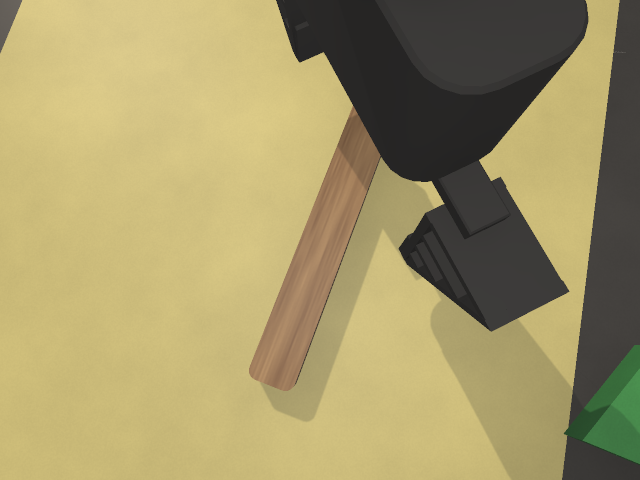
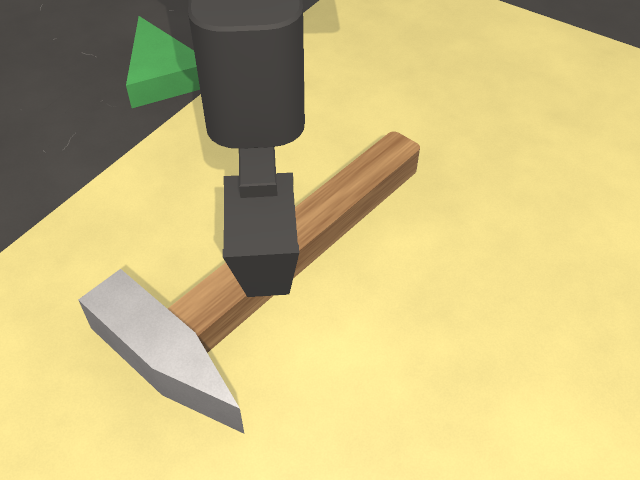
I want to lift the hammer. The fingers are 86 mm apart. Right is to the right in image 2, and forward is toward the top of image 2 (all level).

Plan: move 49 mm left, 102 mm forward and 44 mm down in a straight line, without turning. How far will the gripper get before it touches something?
About 97 mm
